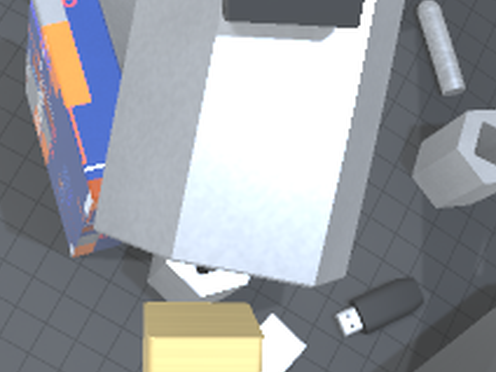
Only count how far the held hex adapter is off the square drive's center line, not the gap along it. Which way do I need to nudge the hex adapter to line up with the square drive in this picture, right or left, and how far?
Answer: Left, 2.0 mm
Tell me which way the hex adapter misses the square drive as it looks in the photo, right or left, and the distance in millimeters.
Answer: Right, 2.0 millimeters
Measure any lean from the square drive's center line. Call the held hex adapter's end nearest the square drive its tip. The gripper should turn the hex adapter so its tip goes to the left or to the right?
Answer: So the tip goes to the right.
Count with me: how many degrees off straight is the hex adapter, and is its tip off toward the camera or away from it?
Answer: 7 degrees, toward the camera.
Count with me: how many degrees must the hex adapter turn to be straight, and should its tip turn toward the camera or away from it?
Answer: 7 degrees, away from the camera.
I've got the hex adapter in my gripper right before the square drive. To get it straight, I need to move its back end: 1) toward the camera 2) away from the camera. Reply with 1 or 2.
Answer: 1
